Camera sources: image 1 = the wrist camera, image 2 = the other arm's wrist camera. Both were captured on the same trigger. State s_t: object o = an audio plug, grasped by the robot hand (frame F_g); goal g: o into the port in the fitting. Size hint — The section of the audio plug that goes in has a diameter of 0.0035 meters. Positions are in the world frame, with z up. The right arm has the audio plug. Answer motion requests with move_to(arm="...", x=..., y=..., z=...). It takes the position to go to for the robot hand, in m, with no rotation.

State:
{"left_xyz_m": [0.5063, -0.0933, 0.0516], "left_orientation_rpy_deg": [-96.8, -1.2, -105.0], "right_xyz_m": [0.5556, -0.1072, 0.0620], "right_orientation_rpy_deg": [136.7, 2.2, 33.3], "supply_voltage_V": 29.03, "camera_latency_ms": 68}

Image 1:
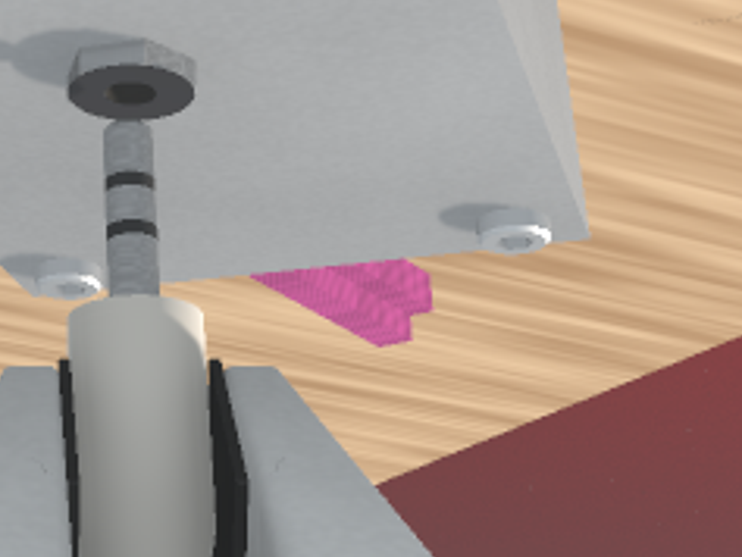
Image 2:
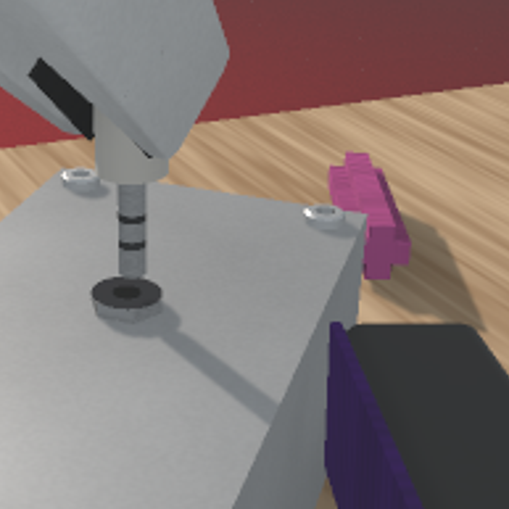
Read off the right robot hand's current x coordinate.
0.5556

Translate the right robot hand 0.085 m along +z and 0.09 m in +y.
move_to(arm="right", x=0.5556, y=-0.0172, z=0.1470)
